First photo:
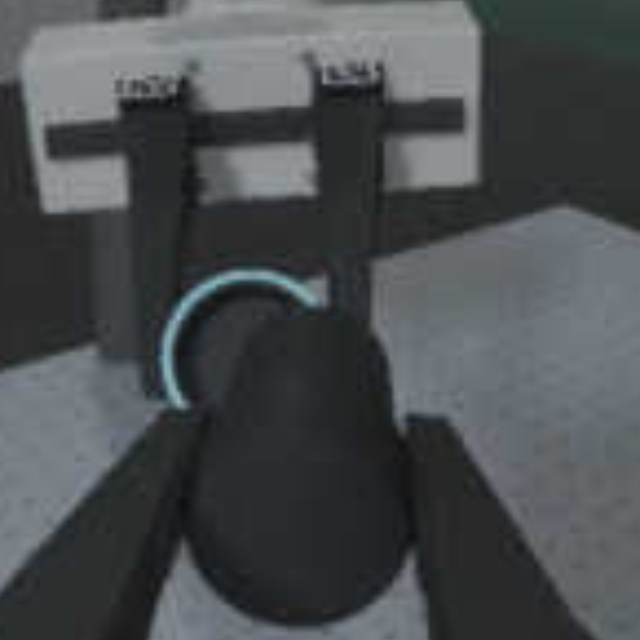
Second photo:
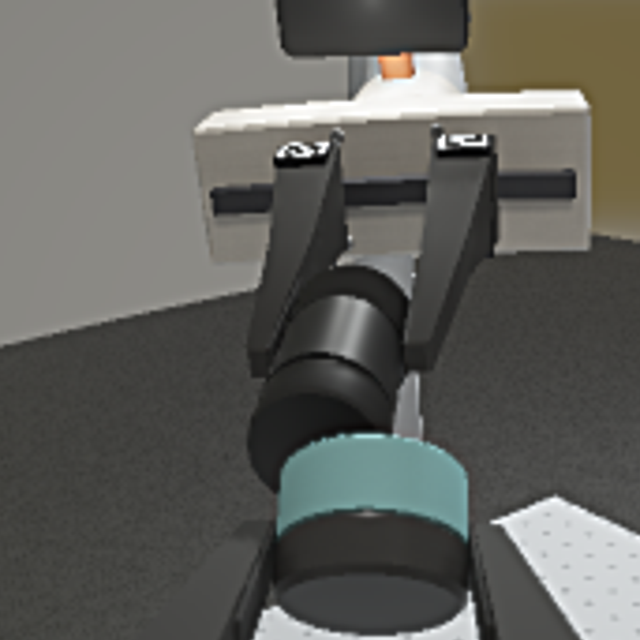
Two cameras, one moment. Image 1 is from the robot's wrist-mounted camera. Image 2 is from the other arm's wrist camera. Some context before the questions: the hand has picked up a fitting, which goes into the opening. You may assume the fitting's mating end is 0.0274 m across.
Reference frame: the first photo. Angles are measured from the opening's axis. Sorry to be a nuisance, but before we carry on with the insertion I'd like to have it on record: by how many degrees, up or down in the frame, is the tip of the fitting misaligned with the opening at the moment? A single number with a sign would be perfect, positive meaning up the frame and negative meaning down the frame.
+27.8°

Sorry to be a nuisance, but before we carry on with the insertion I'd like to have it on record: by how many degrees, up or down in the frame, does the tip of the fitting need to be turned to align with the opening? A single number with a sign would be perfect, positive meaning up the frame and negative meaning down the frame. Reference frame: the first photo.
-27.8°

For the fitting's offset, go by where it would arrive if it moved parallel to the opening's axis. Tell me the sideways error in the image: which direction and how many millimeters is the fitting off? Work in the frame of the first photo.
Right, 12.0 mm

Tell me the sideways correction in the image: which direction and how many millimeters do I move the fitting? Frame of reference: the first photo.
Left, 12.0 mm

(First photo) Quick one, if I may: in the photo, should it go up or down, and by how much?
Up, 4.9 mm

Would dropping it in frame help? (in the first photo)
No

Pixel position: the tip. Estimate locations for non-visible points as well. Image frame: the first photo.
[313, 376]

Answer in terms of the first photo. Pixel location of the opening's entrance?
[249, 356]

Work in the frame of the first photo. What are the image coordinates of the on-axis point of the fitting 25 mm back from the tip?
[307, 428]

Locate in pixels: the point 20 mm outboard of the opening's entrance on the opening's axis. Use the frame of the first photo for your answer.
[242, 335]

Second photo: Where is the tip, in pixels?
[315, 453]

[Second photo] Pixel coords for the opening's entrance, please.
[374, 480]

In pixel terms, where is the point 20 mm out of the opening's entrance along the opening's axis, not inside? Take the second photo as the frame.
[377, 386]

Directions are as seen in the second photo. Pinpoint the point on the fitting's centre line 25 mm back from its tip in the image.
[333, 388]

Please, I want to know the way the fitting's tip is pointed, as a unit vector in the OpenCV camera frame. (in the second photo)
[-0.06, 0.51, -0.86]

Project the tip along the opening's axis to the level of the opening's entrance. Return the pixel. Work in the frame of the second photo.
[312, 494]

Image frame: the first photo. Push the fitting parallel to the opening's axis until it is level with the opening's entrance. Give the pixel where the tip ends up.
[313, 384]
